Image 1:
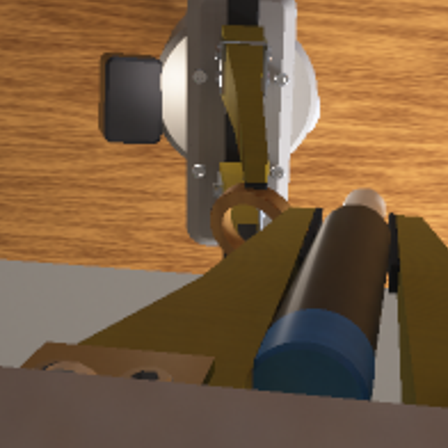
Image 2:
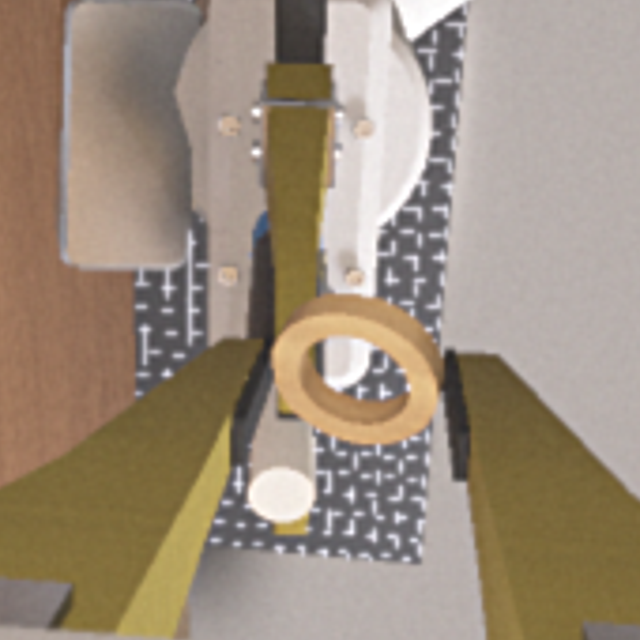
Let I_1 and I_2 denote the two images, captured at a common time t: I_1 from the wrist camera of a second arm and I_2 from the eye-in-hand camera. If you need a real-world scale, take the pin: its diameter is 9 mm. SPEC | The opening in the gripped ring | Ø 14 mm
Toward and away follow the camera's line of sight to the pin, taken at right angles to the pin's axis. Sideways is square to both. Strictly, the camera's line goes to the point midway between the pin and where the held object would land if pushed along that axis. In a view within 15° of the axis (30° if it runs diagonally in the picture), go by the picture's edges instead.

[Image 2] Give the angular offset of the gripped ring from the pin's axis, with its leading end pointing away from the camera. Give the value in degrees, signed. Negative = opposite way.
-12
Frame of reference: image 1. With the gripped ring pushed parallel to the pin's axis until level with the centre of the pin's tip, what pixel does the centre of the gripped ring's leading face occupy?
(243, 239)
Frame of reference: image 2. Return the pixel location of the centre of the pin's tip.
(281, 495)
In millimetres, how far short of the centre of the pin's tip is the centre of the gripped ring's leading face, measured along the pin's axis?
6.4 mm
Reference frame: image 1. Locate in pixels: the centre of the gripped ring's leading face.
(249, 231)
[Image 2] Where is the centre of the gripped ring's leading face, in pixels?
(362, 358)
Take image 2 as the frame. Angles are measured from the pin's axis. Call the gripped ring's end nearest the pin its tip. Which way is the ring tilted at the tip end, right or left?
Right
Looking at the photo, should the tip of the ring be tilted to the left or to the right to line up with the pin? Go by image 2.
To the left.
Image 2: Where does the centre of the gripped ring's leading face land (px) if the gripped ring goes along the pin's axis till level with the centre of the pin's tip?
(360, 333)
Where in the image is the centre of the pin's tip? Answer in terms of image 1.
(364, 208)
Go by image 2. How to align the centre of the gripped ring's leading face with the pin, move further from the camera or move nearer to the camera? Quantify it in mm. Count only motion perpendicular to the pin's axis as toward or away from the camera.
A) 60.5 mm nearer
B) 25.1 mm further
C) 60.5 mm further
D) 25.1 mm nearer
B
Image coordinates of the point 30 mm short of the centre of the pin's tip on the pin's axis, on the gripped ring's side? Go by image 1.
(373, 180)
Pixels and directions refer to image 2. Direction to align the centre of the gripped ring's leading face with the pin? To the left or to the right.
Left
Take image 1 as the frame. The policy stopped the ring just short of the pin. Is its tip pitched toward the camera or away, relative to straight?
Its tip is pitched away from the camera.
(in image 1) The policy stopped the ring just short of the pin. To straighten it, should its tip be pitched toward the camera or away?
Its tip should be pitched toward the camera.
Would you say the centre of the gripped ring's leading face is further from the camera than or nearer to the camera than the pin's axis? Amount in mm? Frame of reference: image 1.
Further, 19.8 mm
